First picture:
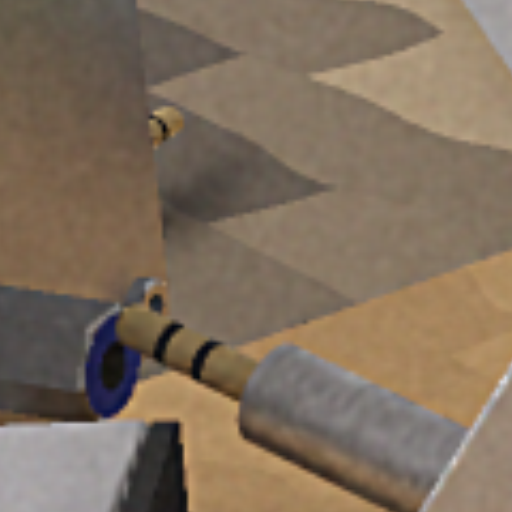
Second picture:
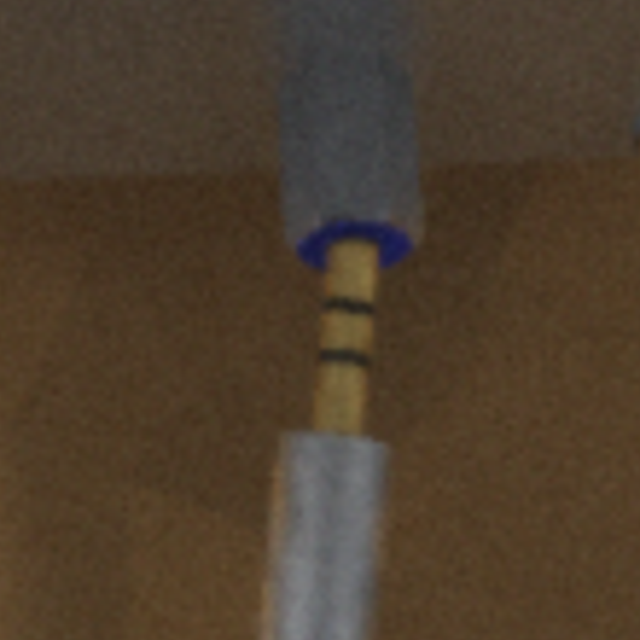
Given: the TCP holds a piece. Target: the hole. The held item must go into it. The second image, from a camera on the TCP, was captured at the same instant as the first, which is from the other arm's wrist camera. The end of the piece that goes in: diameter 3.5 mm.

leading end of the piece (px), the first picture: (125, 321)
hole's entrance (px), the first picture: (113, 366)
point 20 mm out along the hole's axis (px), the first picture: (340, 403)
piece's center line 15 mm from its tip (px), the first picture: (281, 398)
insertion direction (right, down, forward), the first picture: [-0.93, -0.17, 0.32]
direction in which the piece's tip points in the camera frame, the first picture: [-0.85, -0.42, 0.31]
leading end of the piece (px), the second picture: (355, 243)
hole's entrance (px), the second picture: (354, 247)
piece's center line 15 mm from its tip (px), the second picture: (334, 458)
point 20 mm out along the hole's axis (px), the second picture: (369, 513)
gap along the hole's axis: 0.17 cm
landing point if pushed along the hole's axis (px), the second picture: (354, 221)
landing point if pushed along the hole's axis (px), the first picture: (106, 318)
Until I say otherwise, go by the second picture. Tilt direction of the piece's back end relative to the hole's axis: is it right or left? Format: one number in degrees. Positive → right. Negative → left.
-9
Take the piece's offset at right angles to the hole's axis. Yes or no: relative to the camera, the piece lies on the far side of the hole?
No
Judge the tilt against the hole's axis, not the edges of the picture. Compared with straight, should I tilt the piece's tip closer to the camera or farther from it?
Farther from the camera.
